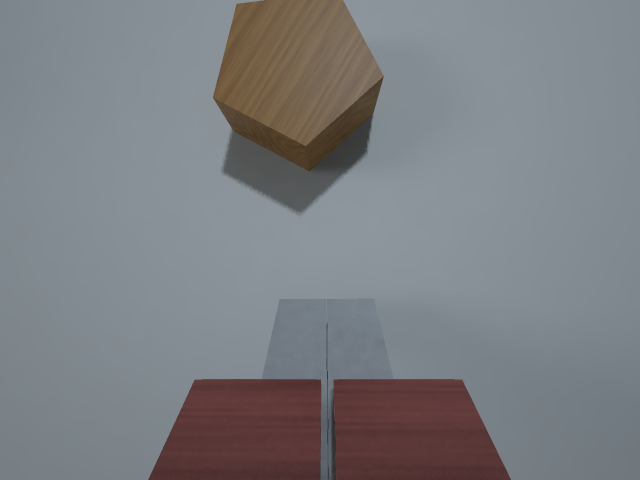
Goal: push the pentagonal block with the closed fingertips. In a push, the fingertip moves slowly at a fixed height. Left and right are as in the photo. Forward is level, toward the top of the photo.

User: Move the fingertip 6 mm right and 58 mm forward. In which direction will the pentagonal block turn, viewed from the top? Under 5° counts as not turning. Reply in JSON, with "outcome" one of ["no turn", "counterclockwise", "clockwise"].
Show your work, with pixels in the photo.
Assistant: The push goes from [326, 312] to [345, 119].
In the photo, it goes mostly up.
The center of mass is at [298, 83].
The push's line passes right of the center of mass.
Pushing up, right of the center of mass, turns it counterclockwise.
Answer: {"outcome": "counterclockwise"}
